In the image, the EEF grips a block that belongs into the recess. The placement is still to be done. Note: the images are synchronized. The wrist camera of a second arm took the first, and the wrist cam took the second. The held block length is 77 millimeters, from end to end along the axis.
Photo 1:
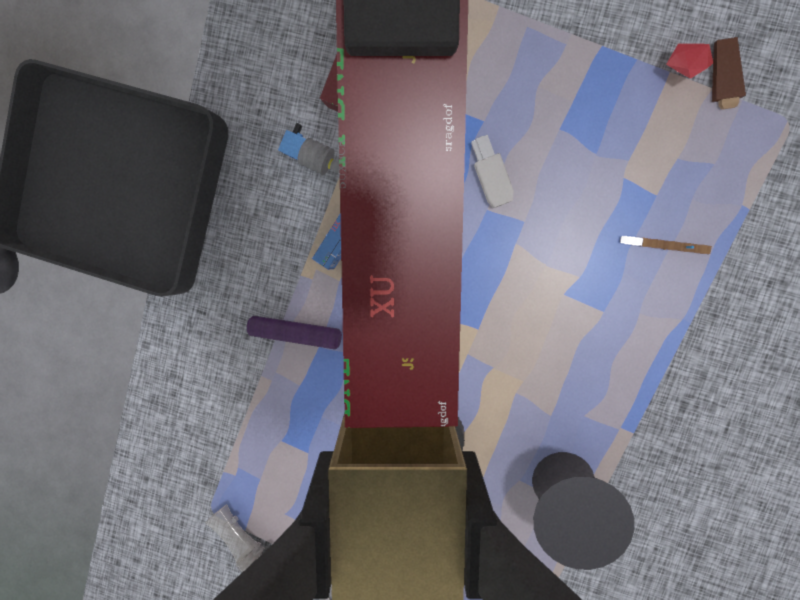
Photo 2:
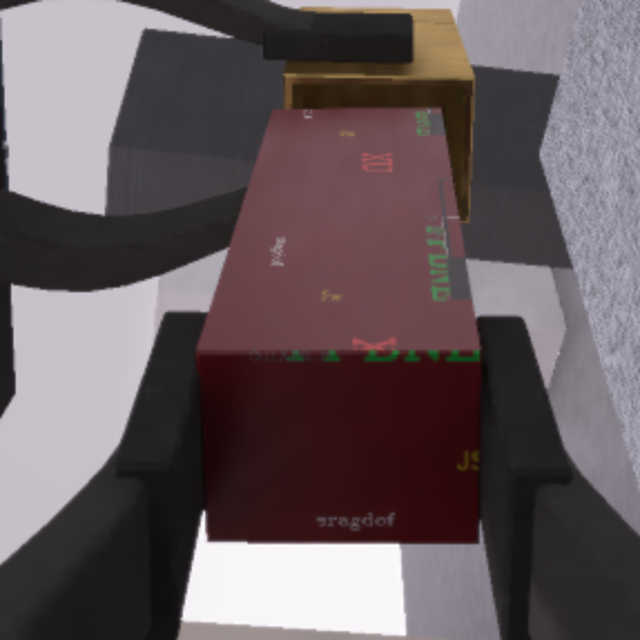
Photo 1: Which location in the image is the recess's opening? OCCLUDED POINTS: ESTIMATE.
(397, 431)

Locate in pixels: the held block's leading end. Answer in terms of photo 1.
(398, 400)

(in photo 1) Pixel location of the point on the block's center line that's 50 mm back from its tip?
(399, 161)

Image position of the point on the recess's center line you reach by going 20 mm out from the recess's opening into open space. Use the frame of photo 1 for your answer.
(397, 346)

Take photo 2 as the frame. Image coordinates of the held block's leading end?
(357, 169)

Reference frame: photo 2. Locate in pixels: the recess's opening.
(377, 150)

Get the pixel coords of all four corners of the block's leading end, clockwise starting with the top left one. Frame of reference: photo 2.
(272, 108), (440, 107), (441, 229), (277, 230)

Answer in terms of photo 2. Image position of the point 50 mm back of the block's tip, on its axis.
(348, 316)

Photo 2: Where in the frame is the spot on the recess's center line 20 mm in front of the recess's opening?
(379, 194)

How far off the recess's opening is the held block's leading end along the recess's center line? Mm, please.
8.7 mm

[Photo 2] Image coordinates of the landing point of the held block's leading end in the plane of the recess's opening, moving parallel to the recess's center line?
(358, 151)

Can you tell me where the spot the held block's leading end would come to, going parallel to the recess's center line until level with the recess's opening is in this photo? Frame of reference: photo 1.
(398, 438)

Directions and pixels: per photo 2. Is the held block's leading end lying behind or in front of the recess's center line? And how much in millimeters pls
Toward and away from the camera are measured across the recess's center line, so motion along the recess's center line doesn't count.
behind, 0.2 mm

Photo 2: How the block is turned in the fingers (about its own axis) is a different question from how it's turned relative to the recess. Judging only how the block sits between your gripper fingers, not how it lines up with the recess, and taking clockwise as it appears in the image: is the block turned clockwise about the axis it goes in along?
No

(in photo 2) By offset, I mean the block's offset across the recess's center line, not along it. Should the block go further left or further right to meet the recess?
right

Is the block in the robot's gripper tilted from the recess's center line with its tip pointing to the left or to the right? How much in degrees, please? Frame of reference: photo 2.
right, 1 degree

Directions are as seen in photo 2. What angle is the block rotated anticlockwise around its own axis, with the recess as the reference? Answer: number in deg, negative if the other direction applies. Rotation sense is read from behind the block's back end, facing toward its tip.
2

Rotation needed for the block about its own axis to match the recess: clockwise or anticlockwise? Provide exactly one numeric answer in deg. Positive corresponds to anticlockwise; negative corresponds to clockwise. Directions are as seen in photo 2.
-2

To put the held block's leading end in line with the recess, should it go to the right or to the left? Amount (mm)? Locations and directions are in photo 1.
left, 0.3 mm

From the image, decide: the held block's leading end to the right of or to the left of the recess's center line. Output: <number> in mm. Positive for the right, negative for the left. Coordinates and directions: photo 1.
0.3
